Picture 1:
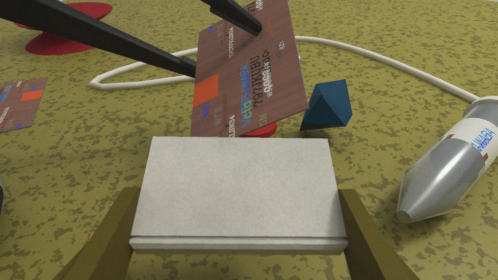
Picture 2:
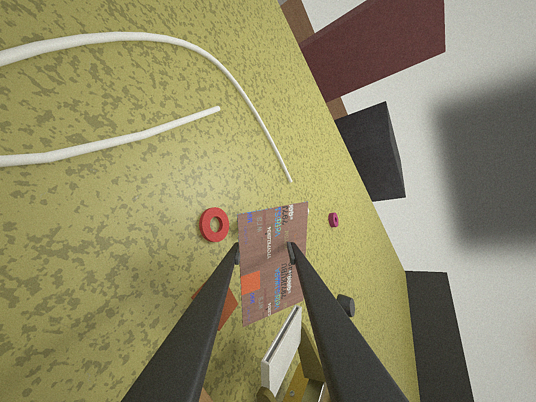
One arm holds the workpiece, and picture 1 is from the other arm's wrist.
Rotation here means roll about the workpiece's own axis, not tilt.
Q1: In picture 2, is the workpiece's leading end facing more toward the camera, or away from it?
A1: Away
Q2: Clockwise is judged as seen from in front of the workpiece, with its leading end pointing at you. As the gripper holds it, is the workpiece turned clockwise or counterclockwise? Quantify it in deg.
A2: 28.3° clockwise
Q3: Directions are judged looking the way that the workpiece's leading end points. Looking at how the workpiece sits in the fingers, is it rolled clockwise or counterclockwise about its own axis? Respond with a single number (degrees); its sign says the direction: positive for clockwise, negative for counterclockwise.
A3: -28.3
